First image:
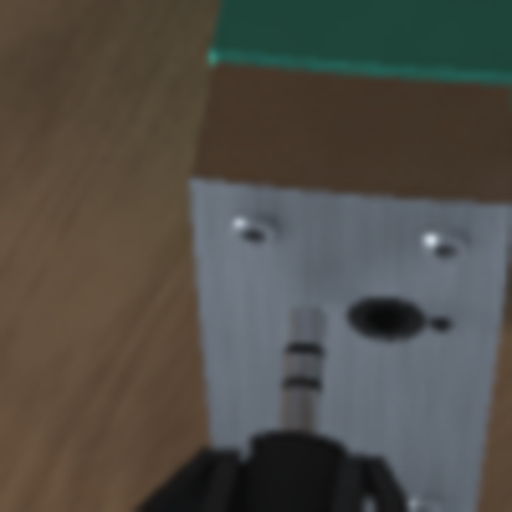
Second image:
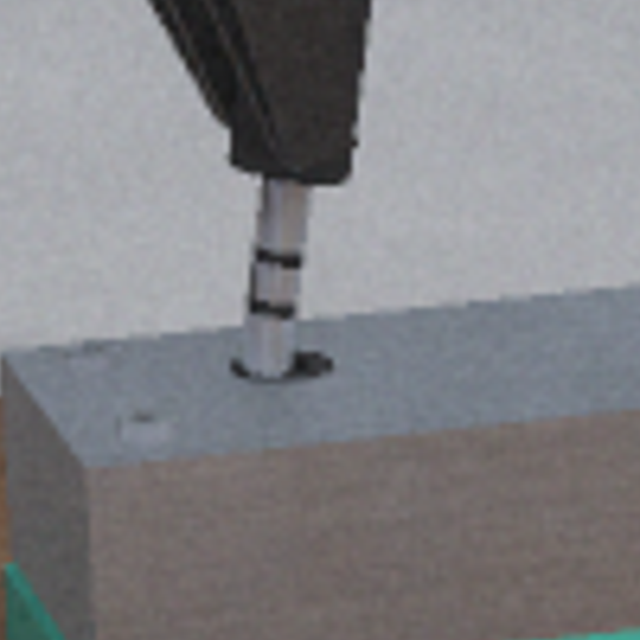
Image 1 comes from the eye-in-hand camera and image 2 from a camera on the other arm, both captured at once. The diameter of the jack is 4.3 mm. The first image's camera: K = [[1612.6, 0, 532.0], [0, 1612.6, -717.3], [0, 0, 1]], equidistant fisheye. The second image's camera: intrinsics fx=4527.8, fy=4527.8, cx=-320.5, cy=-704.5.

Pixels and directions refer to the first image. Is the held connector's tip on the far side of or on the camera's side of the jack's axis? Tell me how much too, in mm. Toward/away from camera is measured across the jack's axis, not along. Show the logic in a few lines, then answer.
The first image: tip at [308, 310], jack at [387, 319]
The second image: tip at [263, 371], jack at [281, 366]
Let g be the gap along the axis, d the offset away from the first image's camera, and s the offset to the right in the first image
s ≈ -7.1 mm
In the first image it looks -0.2 mm out along the axis: 0.81 g + 0.59 d + 0.02 s = -0.2
In the second image it looks -1.2 mm across the axis (right is positive): 0.98 d - 0.22 s = -1.2
Solving: g = 2.0 mm, d = -2.8 mm
=> 2.8 mm to the camera's side

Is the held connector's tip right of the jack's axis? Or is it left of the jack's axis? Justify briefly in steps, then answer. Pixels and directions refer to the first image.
Tip at [308, 310], jack at [387, 319]
Gap along the axis ≈ 1.9 mm
Pushed straight in, it lands at [310, 294]
Its miss has a component of 78.3 px left
Scale that way ≈ 11.1 px/mm
Offset = 78.3 / 11.1 = 7.1 mm
=> left

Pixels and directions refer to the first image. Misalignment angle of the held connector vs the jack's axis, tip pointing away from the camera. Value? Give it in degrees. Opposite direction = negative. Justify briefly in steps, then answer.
If it were straight, the held connector would be seen about 54° from end-on
It's seen about 64° from end-on
Its back end leans 64 - 54 = 10° away from the camera, so its tip points towards the camera
=> -10

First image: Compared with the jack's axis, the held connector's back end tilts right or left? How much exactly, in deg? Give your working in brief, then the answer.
Tip at [308, 310]
10 mm back along its center line: [301, 407]
If it were straight, that would be at [299, 397]
The difference has a component of 2.4 px right
At about 11.8 px/mm, that's 2.4 / 11.8 = 0.2 mm
Its back end leans asin(0.2 / 10) = 1° that way, so its tip points left
=> 1° right
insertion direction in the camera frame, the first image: [-0.01, -0.29, 0.96]
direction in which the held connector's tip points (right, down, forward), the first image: [-0.01, -0.46, 0.89]
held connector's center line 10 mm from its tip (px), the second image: [281, 228]
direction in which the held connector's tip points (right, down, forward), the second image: [-0.12, 0.99, 0.02]
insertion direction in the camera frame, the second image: [0.06, 1.00, 0.06]
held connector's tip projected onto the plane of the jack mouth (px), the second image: [265, 399]
